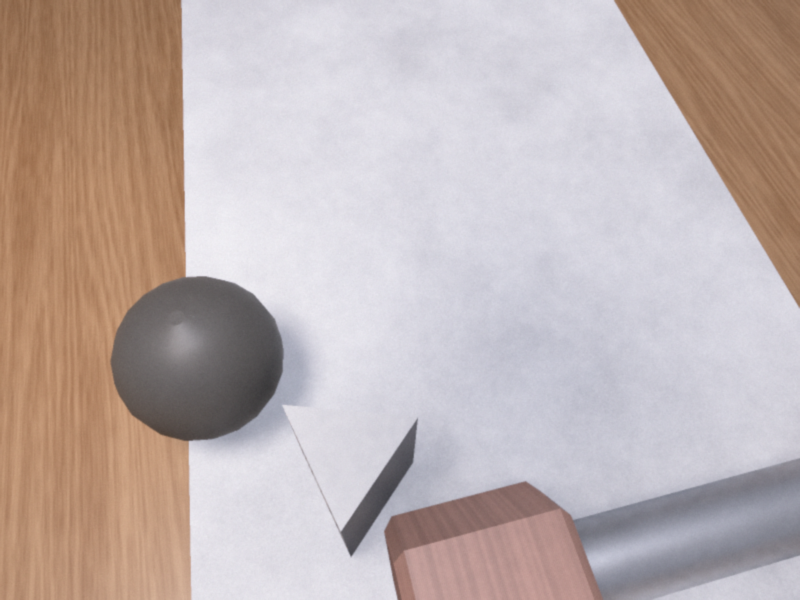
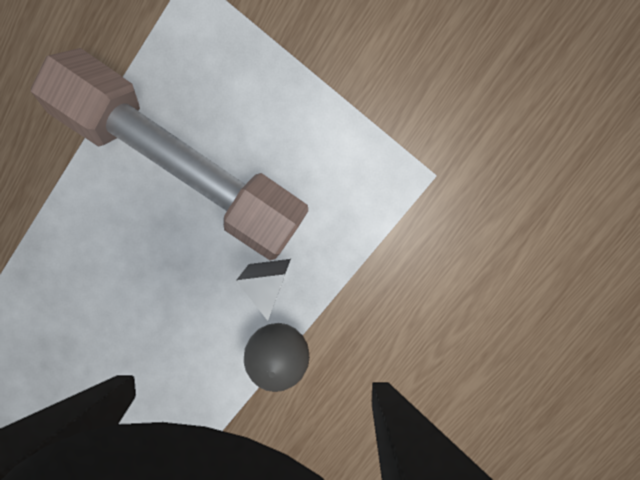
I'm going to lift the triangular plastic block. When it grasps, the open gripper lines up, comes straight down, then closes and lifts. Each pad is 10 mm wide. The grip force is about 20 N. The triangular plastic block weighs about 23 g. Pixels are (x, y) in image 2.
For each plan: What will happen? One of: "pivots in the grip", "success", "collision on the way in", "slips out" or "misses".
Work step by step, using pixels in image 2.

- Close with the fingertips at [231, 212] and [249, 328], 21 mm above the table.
Way in: a finger hits the dumbbell at [228, 215].
Answer: collision on the way in
